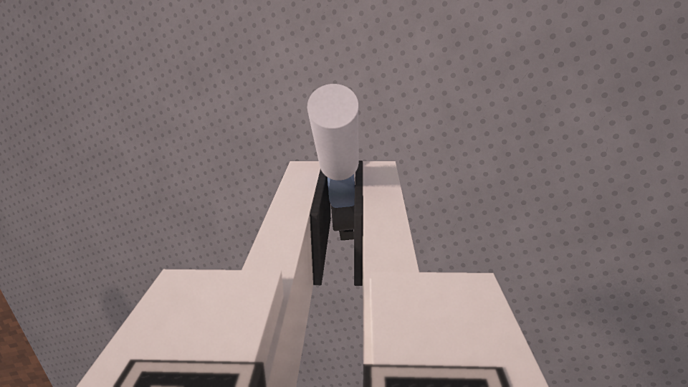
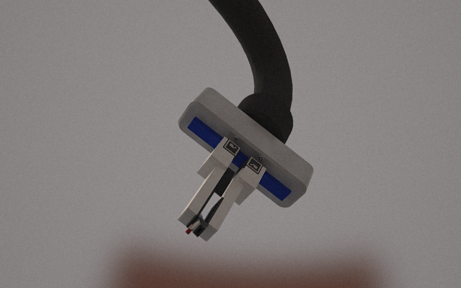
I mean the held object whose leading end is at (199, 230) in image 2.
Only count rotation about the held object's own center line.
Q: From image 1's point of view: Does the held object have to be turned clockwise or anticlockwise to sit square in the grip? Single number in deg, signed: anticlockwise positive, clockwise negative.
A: -6
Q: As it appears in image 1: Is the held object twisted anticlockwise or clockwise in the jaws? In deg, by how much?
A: 6 degrees anticlockwise
